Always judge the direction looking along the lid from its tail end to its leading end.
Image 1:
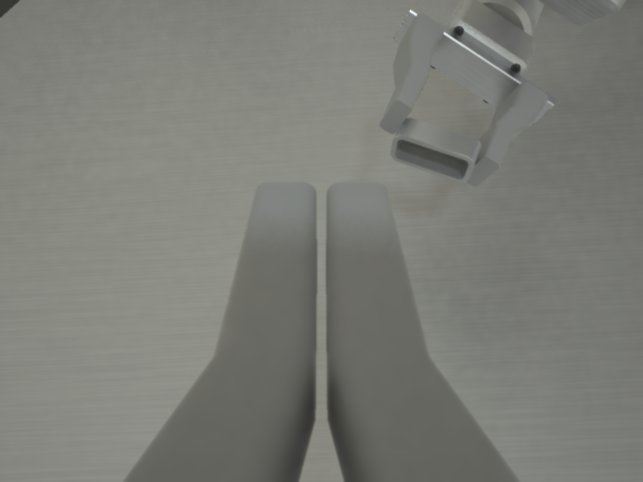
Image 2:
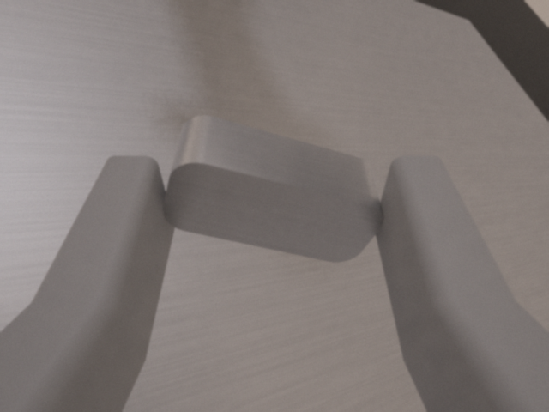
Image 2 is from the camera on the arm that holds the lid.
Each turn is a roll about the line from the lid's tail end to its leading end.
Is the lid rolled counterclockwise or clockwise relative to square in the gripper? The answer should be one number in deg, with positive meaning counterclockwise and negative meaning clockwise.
-19
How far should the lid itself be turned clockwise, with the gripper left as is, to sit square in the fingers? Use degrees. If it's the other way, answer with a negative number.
-19
